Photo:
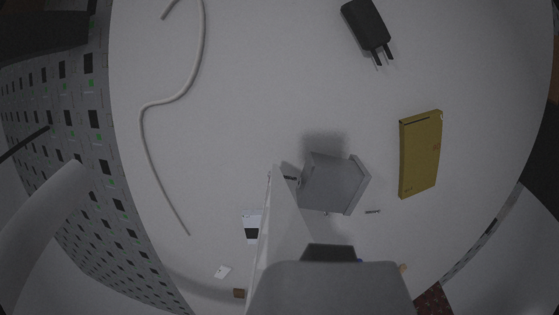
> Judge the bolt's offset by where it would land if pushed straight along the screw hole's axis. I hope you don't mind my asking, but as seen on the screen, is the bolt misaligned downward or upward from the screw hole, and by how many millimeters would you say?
Upward, 2.6 mm

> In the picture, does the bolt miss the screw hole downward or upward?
It misses upward in the picture.

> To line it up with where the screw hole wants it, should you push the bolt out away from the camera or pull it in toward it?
Push out

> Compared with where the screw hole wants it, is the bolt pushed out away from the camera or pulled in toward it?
Pulled in
